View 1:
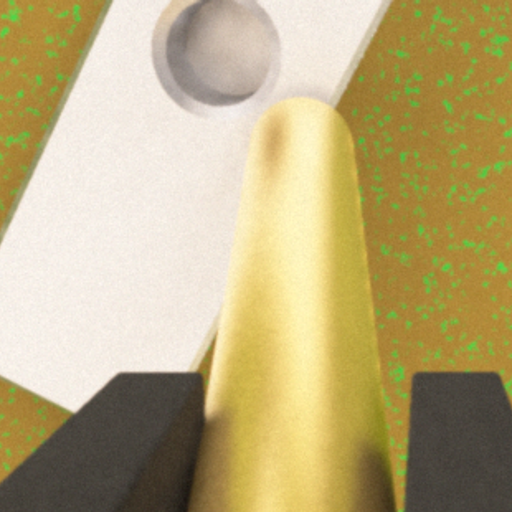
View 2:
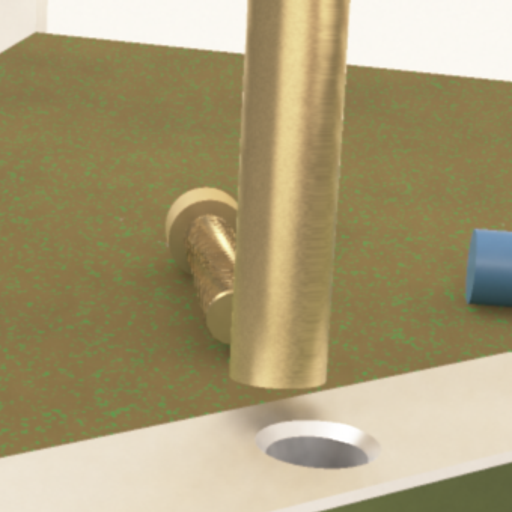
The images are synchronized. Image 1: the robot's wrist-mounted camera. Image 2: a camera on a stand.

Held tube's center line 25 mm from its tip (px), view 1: (300, 199)

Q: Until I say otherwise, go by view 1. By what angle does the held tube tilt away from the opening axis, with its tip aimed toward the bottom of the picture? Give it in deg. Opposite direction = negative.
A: -7
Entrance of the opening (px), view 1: (216, 53)
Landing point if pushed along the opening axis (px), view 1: (303, 146)
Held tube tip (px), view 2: (277, 378)
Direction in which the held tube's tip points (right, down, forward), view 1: [-0.08, -0.45, 0.89]
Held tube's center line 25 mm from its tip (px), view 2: (286, 214)
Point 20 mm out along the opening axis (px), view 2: (330, 313)
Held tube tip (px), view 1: (301, 149)

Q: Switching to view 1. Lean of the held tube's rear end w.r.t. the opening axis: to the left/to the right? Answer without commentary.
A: Right

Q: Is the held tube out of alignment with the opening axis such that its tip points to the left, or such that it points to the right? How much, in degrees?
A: 4 degrees left
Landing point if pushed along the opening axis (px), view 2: (275, 401)

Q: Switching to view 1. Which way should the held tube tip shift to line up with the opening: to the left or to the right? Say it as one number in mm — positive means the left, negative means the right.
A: 12.0

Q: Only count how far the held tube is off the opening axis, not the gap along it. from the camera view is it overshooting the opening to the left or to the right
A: to the right

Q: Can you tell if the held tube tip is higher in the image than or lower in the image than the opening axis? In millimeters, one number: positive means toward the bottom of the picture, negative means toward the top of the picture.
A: 13.0
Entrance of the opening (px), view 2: (318, 444)
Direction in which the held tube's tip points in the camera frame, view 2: [-0.05, 0.95, 0.31]

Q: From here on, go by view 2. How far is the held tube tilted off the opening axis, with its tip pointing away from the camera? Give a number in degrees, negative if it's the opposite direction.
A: -8

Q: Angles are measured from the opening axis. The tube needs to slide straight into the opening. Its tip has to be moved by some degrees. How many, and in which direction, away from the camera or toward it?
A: 8 degrees, away from the camera.
